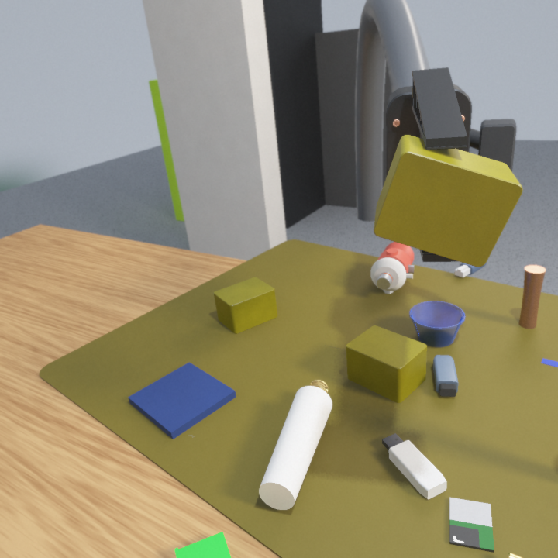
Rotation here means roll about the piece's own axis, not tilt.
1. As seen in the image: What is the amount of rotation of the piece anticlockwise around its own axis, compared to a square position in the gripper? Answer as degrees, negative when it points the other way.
-20

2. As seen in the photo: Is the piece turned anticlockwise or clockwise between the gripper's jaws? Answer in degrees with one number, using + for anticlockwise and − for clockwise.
-20

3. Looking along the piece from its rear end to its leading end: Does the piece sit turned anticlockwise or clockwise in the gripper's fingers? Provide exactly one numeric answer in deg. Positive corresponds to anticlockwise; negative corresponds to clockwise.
20
